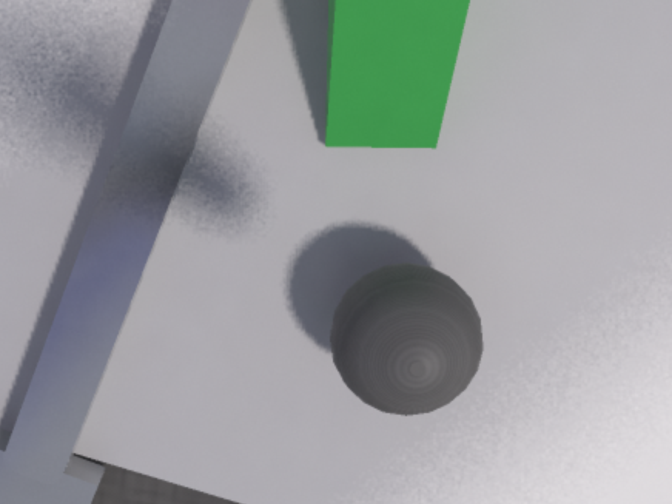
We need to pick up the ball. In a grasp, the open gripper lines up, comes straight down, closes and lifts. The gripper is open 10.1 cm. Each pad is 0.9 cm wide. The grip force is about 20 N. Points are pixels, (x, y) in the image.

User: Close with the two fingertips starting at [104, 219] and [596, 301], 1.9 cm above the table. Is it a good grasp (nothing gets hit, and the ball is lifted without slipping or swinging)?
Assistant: No
